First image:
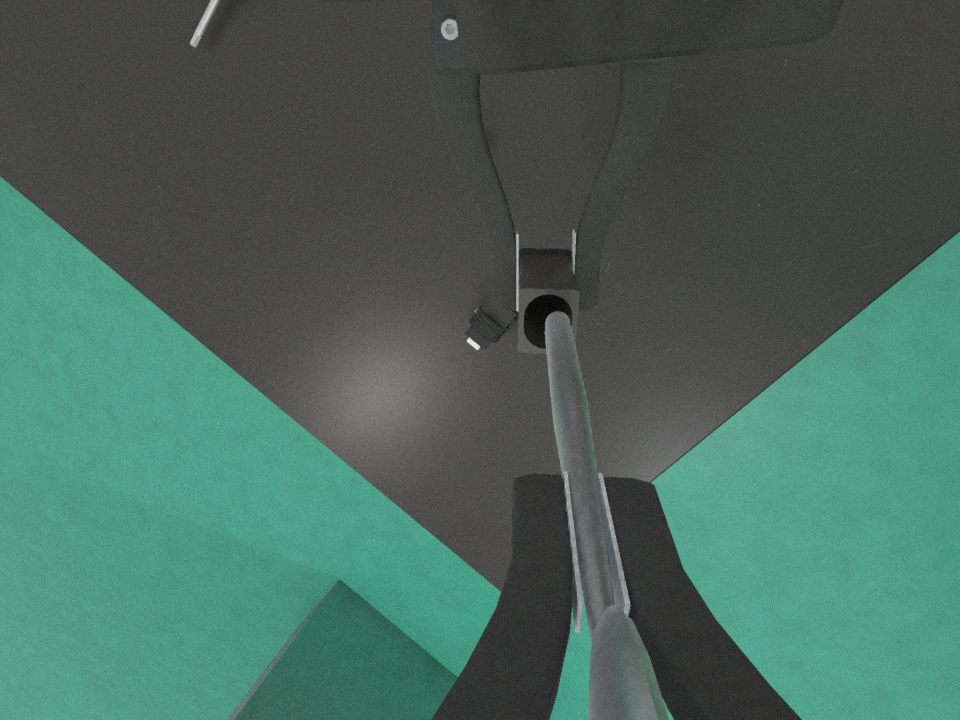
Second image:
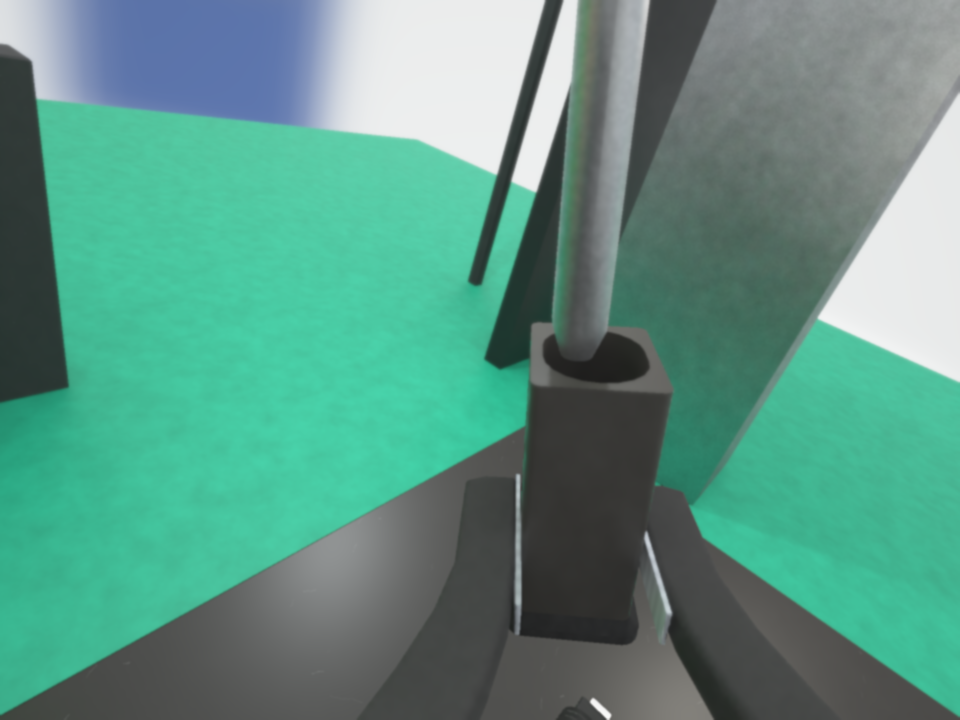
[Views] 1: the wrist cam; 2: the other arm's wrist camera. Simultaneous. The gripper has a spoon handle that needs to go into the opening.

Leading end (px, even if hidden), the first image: (556, 322)
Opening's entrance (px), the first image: (547, 322)
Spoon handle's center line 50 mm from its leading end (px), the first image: (571, 418)
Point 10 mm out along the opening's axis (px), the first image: (549, 336)
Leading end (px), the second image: (575, 351)
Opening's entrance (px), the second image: (594, 353)
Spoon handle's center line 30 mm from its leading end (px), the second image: (603, 85)
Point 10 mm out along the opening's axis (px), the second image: (603, 276)
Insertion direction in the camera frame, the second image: [-0.02, 0.90, 0.44]
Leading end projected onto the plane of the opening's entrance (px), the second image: (575, 352)
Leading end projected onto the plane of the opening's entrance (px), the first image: (556, 322)

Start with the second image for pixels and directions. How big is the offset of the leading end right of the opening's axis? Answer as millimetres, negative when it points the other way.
-2.3

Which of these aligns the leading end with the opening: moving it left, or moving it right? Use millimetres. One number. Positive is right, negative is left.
+2.3

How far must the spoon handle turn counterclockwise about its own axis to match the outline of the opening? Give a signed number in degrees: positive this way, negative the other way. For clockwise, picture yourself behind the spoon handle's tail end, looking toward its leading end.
0

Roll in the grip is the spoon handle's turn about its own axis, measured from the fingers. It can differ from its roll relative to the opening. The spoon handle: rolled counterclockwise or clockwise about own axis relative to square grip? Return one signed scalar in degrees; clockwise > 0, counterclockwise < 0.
0
